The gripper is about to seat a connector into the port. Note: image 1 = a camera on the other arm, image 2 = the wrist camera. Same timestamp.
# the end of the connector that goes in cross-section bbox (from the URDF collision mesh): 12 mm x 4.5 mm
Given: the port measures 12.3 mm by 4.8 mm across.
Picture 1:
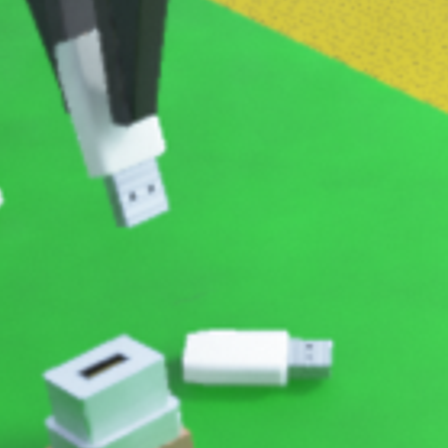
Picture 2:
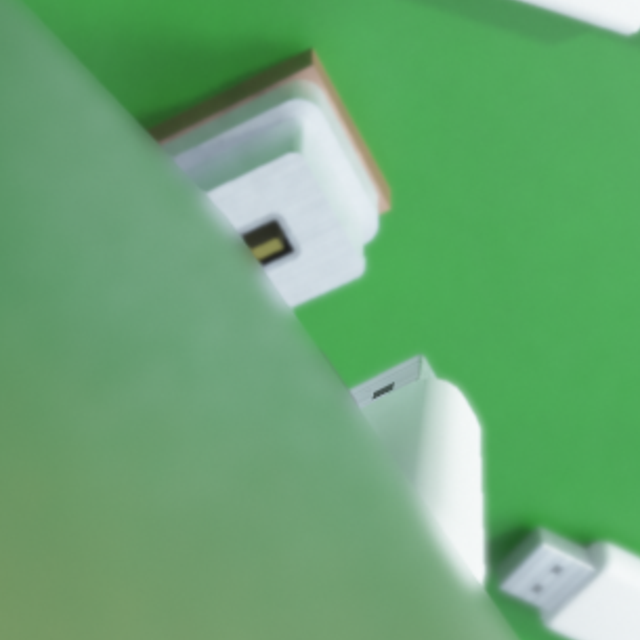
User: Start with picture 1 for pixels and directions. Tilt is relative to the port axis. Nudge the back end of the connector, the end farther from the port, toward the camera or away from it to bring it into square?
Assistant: Toward the camera

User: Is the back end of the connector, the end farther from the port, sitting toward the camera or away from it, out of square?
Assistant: Away from it

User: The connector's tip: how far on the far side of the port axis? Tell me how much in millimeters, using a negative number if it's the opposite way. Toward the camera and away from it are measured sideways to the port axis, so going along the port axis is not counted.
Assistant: +2.8

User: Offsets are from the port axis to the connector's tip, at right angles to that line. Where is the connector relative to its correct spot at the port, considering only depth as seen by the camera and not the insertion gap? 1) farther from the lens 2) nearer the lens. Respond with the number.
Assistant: 1

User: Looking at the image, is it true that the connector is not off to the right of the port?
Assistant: No

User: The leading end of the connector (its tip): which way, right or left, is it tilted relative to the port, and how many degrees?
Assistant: Right, 7°

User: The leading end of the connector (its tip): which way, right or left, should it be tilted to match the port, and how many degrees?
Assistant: Left, 7°

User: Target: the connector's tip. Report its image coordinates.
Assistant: [143, 218]

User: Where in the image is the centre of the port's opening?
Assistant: [103, 366]

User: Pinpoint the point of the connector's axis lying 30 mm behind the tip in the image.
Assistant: [103, 80]

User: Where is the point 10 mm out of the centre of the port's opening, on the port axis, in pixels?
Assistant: [96, 328]

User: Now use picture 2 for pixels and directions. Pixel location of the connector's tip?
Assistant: [374, 404]

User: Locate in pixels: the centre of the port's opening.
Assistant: [239, 256]

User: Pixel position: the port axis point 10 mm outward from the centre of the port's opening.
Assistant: [231, 297]

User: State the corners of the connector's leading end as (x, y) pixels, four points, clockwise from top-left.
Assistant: [303, 412], [422, 351], [447, 395], [328, 455]

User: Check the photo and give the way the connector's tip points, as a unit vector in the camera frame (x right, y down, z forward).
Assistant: [0.11, -0.20, 0.97]

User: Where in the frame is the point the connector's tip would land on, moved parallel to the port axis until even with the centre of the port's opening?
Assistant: [366, 245]

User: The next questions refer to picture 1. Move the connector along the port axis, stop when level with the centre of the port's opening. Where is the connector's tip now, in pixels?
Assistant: [162, 350]

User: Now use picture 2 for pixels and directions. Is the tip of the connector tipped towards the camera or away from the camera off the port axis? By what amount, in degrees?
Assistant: away, 13 degrees

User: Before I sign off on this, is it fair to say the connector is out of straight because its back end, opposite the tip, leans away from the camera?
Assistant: No

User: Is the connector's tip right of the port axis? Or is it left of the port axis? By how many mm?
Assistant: right, 14.5 mm

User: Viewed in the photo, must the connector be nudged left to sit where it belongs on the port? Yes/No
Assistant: Yes
